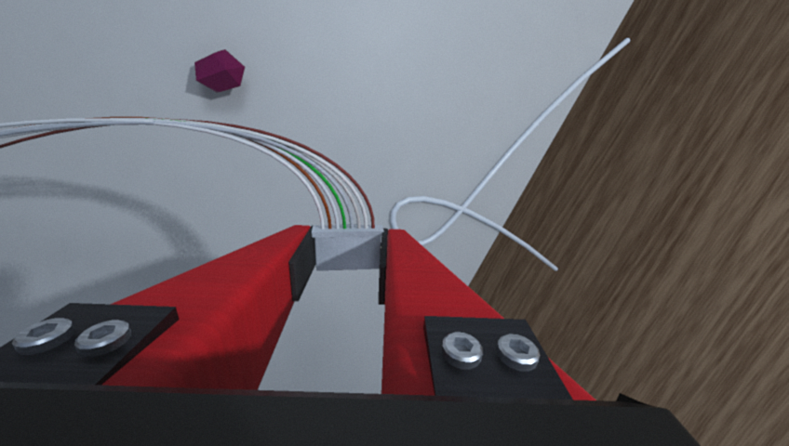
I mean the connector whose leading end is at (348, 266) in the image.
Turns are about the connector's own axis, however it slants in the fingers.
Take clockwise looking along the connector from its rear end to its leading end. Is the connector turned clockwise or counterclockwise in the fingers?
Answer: Counterclockwise
